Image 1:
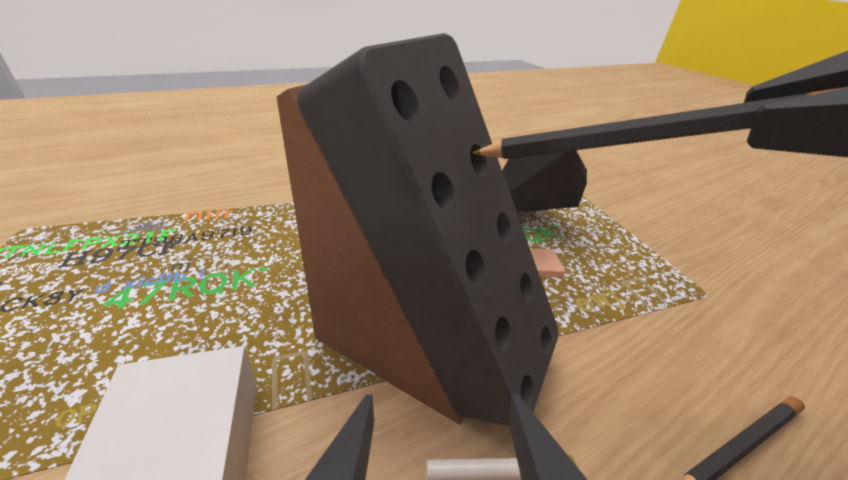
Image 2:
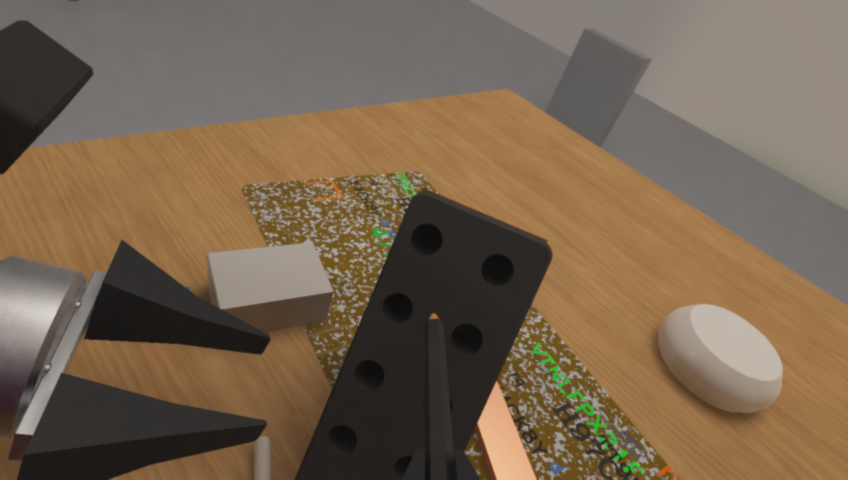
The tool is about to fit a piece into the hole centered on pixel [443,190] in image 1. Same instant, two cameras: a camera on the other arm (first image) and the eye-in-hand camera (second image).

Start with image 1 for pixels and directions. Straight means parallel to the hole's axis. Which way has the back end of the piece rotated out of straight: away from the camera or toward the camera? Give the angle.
Away from the camera, 13°
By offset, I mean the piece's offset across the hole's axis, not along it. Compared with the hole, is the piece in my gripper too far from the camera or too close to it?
It's too far from the camera.
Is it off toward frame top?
Yes
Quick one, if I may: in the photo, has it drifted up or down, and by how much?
Up, 10.9 mm
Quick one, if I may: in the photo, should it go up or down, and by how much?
Down, 10.9 mm
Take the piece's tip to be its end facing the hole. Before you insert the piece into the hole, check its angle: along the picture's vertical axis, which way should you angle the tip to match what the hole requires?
Down
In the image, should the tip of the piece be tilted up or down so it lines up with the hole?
down
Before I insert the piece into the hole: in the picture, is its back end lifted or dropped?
Dropped
